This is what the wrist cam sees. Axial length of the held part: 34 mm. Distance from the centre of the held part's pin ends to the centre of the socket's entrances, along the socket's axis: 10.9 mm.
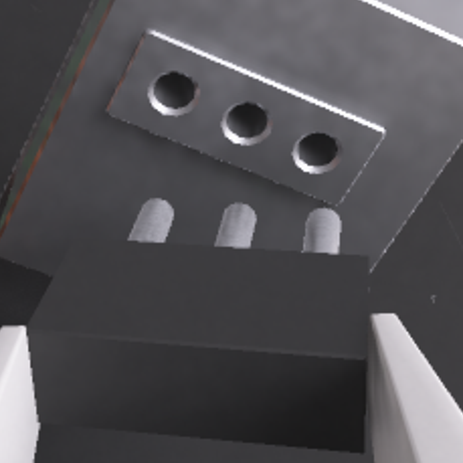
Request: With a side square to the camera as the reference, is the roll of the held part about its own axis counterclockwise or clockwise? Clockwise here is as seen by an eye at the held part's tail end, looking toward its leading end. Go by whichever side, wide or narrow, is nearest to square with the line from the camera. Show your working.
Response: Across its leading end, its midline runs from (143, 211) to (339, 223)
Square to the camera, that would run from (144, 190) to (335, 244)
So it's rolled about 14° counterclockwise
Answer: Counterclockwise
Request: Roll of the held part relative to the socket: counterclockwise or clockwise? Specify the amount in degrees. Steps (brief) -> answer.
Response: Across its leading end, its midline runs from (143, 211) to (339, 223)
Matched to the socket, that would run from (152, 171) to (327, 262)
So it's rolled about 28° counterclockwise
Answer: 28° counterclockwise
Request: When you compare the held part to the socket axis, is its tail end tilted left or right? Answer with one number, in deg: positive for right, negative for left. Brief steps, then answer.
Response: Leading end at (239, 217)
30 mm back along its center line: (200, 364)
If it were straight, that would be at (242, 385)
The difference has a component of 41.0 px left
At about 8.83 px/mm, that's 41.0 / 8.83 = 4.6 mm
Its tail end leans asin(4.6 / 30) = 9° that way, so its leading end points right
Answer: -9
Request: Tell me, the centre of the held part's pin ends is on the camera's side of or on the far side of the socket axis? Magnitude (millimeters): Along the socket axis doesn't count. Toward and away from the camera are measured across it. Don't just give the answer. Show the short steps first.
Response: Leading end at (239, 217), socket at (247, 123)
Gap along the axis ≈ 10.9 mm
Pushed straight in, it lands at (239, 172)
Its miss has a component of 48.5 px away from the camera
Scale that way ≈ 5.52 px/mm
Offset = 48.5 / 5.52 = 8.8 mm
Answer: 8.8 mm to the far side
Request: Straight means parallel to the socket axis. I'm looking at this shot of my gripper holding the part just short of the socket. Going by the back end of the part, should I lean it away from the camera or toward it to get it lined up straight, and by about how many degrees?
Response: Away from the camera, 6°
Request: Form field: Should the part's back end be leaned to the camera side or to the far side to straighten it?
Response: The back end should be leaned 6° to the far side.
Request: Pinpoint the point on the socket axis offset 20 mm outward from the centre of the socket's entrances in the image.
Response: (249, 207)
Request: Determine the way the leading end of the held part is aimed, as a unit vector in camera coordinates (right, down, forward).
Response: [0.15, -0.33, 0.93]
